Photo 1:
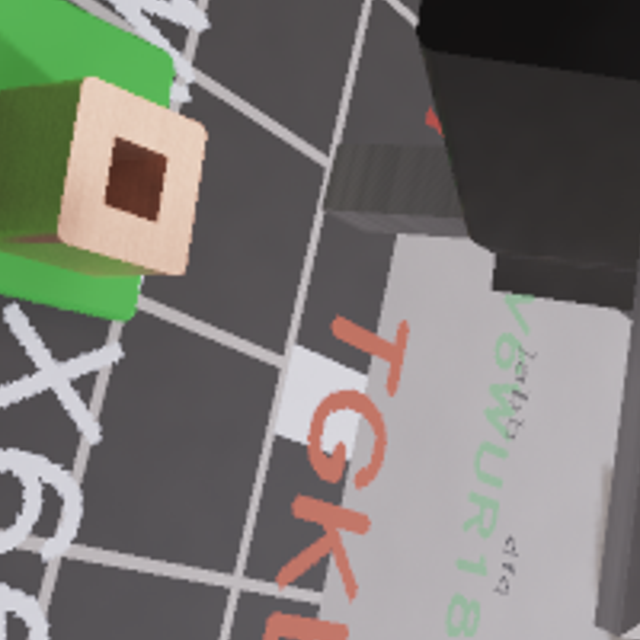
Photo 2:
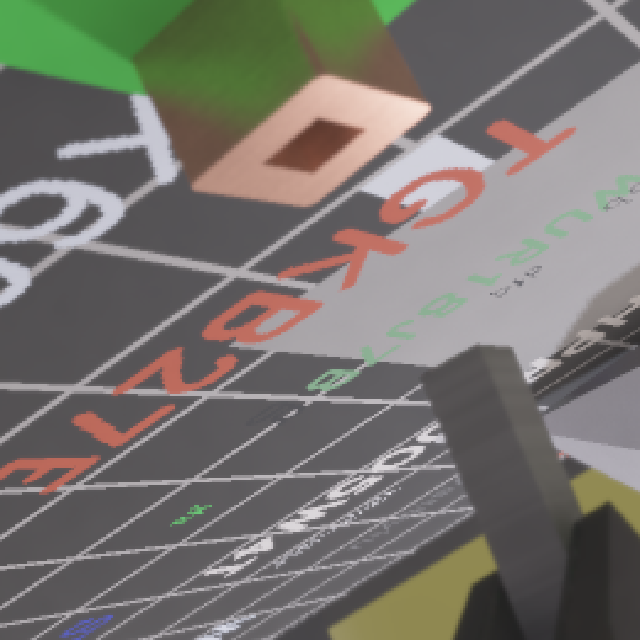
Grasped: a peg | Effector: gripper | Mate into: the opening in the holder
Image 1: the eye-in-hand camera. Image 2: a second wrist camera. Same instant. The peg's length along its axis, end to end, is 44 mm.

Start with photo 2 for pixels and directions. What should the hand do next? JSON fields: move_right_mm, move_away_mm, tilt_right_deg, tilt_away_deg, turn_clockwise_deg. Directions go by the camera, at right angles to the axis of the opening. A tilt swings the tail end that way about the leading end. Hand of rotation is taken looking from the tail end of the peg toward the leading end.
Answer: {"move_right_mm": -4.4, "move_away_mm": -7.9, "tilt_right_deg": 5, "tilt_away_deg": -2, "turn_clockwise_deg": -4}
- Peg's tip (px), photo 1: (348, 188)
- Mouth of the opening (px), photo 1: (136, 180)
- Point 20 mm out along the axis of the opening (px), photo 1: (240, 172)
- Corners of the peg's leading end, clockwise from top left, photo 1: (335, 143), (376, 167), (361, 231), (318, 209)
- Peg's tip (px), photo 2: (465, 360)
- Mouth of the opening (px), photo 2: (315, 146)
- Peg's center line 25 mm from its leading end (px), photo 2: (543, 545)
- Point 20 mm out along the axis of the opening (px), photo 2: (385, 282)
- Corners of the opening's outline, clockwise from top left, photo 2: (261, 164), (317, 117), (367, 129), (313, 173)
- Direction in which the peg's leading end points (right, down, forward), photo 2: [-0.40, -0.89, 0.21]
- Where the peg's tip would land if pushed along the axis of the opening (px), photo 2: (359, 156)
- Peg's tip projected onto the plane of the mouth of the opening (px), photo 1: (183, 197)
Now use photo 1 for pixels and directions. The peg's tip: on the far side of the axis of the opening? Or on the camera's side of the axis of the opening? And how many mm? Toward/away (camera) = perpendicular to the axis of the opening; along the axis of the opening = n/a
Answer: Far side, 8.6 mm
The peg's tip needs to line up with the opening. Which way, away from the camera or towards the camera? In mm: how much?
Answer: Towards, 8.6 mm
